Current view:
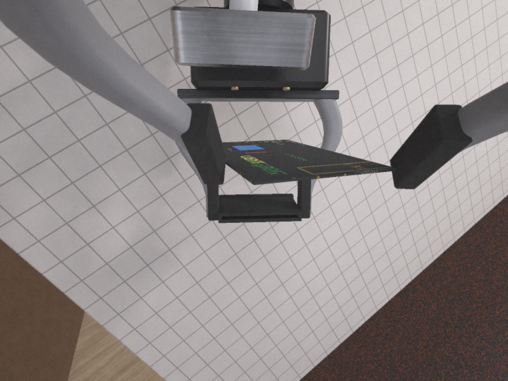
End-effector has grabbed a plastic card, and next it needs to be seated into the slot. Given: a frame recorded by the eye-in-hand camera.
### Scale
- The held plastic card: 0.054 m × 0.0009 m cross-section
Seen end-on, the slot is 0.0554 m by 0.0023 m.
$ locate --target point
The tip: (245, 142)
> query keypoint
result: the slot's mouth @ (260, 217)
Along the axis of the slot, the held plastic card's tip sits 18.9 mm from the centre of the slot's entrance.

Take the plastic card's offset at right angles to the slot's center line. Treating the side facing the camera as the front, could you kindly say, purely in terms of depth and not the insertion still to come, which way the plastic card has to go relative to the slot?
Toward the back
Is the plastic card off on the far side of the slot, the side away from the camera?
No
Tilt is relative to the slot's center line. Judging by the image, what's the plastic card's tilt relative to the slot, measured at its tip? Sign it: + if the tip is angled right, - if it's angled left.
-16°
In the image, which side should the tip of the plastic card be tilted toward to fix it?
Right
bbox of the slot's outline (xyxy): [221, 215, 298, 219]
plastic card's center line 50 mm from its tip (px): (283, 156)
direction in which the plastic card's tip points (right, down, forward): [-0.35, -0.28, 0.89]
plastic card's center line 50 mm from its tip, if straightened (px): (251, 158)
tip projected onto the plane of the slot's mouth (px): (244, 138)
